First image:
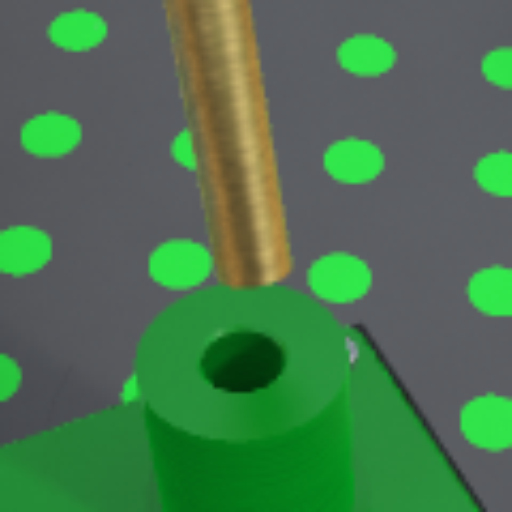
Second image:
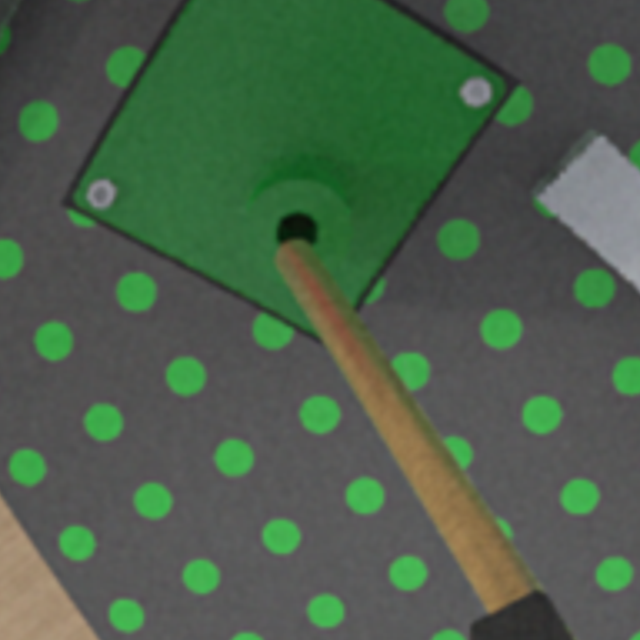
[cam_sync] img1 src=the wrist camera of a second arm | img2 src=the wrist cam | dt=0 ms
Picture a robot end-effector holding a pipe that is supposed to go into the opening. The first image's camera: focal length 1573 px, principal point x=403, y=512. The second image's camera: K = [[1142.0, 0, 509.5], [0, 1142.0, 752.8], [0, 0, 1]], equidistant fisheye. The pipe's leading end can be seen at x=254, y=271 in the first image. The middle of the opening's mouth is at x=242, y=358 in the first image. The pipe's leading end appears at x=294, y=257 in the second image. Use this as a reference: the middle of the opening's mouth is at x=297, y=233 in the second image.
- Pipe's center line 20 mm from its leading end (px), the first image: x=219, y=69
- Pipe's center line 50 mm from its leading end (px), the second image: x=382, y=391
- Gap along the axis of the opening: 10.2 mm
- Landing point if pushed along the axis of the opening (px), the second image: x=294, y=246
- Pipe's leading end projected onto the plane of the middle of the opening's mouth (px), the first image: x=261, y=342
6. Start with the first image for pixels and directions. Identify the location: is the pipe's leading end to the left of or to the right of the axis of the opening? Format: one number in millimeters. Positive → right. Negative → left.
2.2
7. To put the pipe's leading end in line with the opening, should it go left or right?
Left
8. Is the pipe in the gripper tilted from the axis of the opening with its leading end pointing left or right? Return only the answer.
Right
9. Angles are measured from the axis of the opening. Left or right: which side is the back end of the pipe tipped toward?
Left
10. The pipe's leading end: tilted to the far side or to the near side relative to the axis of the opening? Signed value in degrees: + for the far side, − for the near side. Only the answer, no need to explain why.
-21.2
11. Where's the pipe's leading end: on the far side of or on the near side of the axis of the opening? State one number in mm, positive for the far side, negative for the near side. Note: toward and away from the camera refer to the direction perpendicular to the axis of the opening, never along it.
1.8
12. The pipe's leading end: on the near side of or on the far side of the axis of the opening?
Far side
